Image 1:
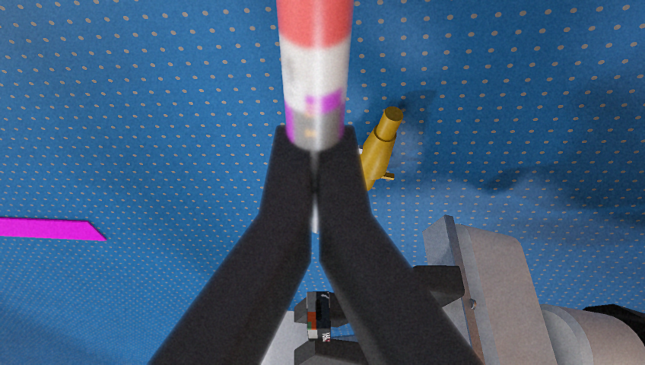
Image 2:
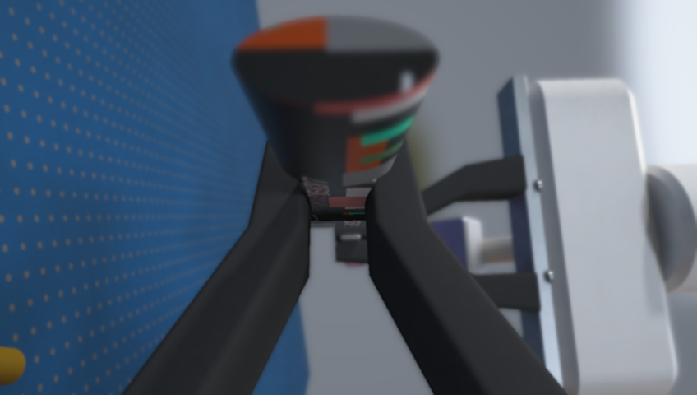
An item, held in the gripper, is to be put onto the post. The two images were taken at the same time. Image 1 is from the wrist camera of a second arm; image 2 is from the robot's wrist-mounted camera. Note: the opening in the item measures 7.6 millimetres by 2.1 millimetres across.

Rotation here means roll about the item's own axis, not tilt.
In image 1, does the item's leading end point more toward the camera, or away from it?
Toward

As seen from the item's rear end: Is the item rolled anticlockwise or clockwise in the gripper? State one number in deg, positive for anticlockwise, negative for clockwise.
0

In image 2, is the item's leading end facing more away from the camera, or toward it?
Away
